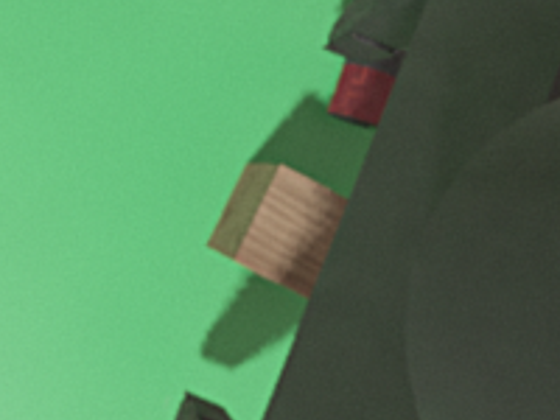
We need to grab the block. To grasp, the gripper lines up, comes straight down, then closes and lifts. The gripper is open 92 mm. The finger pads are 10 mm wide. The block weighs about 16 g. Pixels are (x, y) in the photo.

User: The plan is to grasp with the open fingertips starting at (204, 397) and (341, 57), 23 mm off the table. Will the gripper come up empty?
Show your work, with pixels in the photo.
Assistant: Way in: clear.
The fingers overlap it by 15 mm from their tips.
Width at the pads: 25 mm
Once gripped, the pads press on it head-on.
Weight: about 16 g
Center of mass: (287, 232), 5 mm horizontally from the middle of where it's gripped
The pads can hold that.
Answer: No
